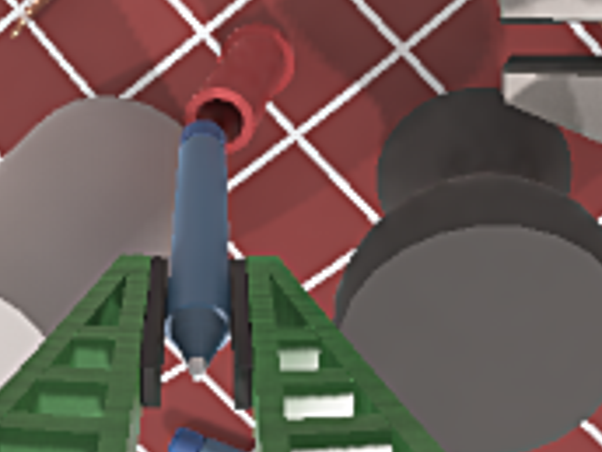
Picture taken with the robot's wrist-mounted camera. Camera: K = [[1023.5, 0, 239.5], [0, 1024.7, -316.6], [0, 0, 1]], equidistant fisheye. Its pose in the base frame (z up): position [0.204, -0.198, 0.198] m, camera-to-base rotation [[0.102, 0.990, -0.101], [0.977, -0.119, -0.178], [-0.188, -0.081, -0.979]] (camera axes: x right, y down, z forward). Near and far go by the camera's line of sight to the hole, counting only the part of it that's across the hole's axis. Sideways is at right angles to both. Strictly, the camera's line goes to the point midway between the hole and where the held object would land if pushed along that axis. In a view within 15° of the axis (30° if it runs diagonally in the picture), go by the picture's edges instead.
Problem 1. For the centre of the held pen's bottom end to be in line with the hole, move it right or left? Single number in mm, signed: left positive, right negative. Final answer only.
-0.8
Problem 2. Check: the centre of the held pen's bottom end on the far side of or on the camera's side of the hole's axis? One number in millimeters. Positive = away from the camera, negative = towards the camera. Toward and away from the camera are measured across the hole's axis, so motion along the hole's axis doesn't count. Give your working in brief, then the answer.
Leading end at [203, 139], hole at [219, 121]
Gap along the axis ≈ 0.9 mm
Pushed straight in, it lands at [204, 137]
Its miss has a component of 21.9 px away from the camera
Scale that way ≈ 4.37 px/mm
Offset = 21.9 / 4.37 = 5.0 mm
=> 5.0
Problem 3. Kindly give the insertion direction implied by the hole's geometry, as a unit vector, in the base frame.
[0.00, 0.00, -1.00]
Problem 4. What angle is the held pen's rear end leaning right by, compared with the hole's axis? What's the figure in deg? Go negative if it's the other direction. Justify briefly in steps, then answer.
Leading end at [203, 139]
50 mm back along its center line: [200, 253]
If it were straight, that would be at [133, 241]
The difference has a component of 61.5 px right
At about 6.22 px/mm, that's 61.5 / 6.22 = 9.9 mm
Its rear end leans asin(9.9 / 50) = 11° that way, so its leading end points left
=> 11
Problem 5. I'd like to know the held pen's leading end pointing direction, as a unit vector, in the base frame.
[-0.05, -0.21, -0.98]
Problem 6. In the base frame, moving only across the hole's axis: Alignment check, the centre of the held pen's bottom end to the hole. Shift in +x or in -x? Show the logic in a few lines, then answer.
Move right ≈ 0.8 mm, along [0.59, 0.80, 0.00]
Move away from the camera ≈ -5.0 mm, along [0.80, -0.59, 0.00]
x: 0.8 × 0.59 + -5.0 × 0.8 = -3.5 mm
=> -x
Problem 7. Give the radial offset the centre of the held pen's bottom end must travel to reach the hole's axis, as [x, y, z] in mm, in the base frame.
[-3.6, 3.6, 0.0]
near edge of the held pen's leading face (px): [211, 125]
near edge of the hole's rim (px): [231, 102]
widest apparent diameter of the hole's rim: 48 px
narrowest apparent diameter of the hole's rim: 43 px
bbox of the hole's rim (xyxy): [195, 99, 242, 143]
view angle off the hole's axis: 23°
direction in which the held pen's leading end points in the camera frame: [-0.02, 0.05, 1.00]
